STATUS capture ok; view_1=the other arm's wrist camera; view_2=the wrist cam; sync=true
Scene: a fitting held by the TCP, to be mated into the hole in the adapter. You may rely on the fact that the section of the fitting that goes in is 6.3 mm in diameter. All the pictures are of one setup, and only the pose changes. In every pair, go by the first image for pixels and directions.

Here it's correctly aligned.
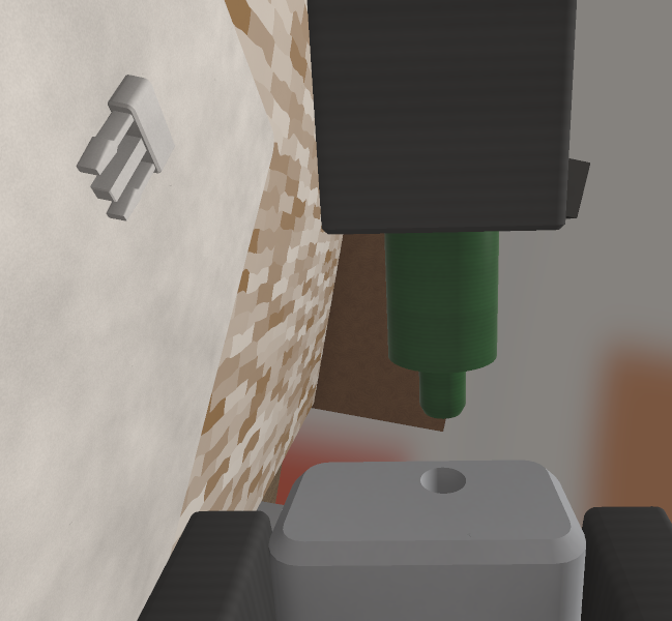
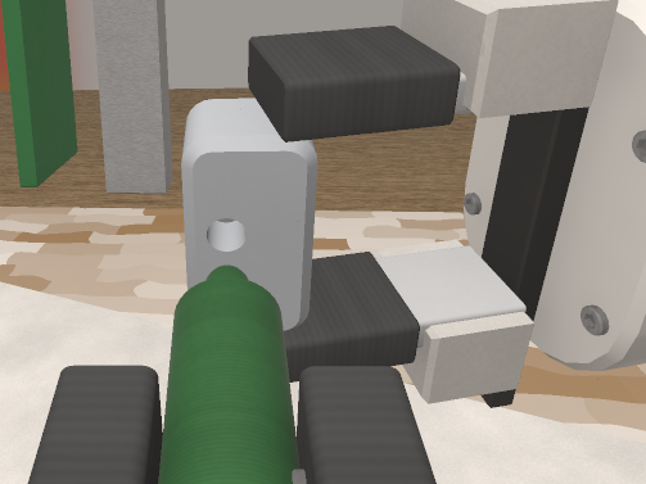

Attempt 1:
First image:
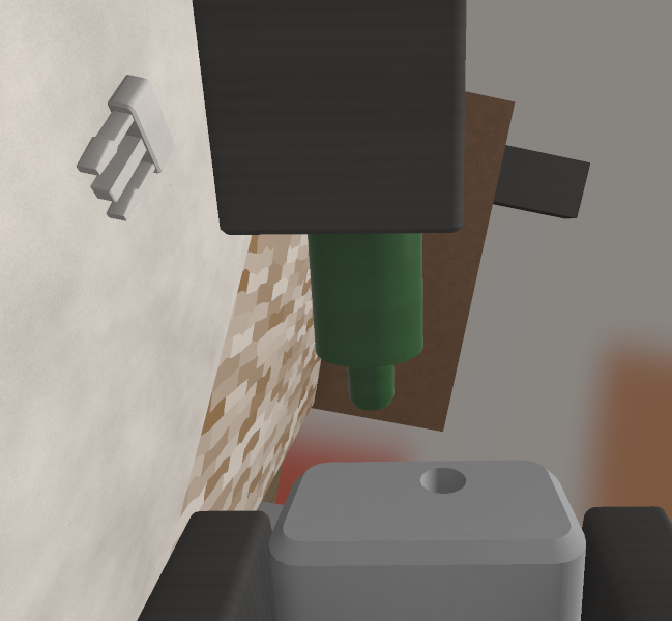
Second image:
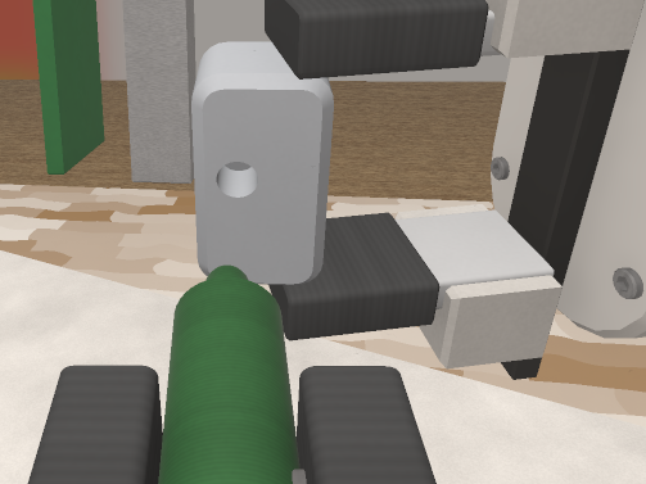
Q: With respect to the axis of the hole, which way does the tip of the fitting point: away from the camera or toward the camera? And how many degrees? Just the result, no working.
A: away, 3°
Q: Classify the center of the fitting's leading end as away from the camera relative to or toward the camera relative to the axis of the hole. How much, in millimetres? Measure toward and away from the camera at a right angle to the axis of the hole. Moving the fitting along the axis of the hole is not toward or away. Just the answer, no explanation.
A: away, 2 mm
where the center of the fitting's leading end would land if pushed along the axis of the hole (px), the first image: (375, 475)

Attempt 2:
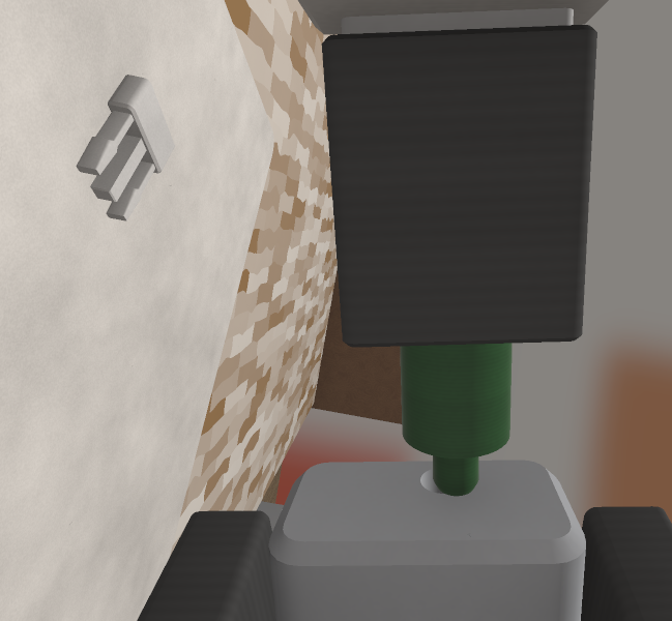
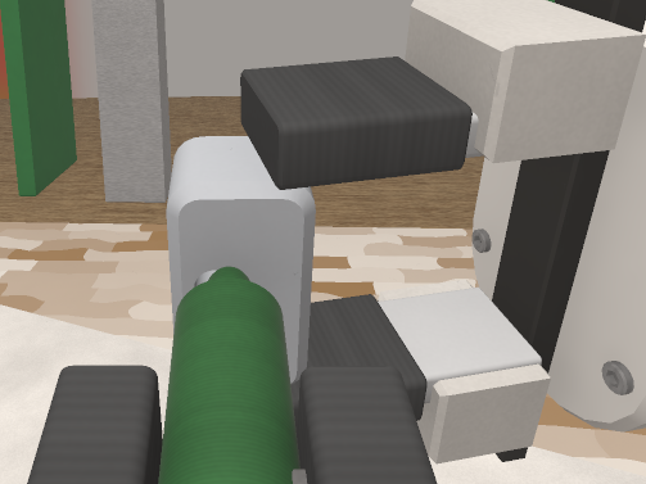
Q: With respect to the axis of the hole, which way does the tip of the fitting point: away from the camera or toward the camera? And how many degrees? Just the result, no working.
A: 0°
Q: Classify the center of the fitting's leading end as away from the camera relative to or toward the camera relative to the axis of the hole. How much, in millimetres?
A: toward, 2 mm
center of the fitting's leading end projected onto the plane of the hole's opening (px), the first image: (455, 487)
